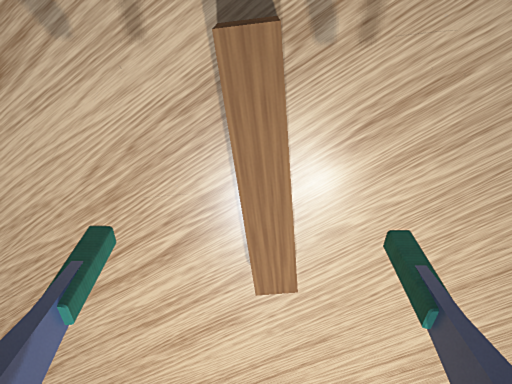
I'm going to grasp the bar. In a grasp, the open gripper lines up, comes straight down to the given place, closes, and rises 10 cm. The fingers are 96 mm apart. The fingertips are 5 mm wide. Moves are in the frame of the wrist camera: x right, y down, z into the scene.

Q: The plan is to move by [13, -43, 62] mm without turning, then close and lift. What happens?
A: It's held firmly, and lifts cleanly.

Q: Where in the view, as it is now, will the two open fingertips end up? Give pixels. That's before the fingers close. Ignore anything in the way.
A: [187, 139] and [364, 142]

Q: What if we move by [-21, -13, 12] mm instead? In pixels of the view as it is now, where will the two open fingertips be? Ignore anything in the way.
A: [74, 196] and [319, 200]

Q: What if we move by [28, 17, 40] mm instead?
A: [209, 259] and [410, 262]

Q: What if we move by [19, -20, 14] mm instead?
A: [179, 180] and [419, 184]

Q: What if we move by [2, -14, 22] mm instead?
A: [143, 193] and [370, 197]

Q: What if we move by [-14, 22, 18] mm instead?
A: [99, 282] and [333, 285]

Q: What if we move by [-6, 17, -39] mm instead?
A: [21, 328] and [424, 332]

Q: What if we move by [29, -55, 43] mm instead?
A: [212, 109] and [409, 113]
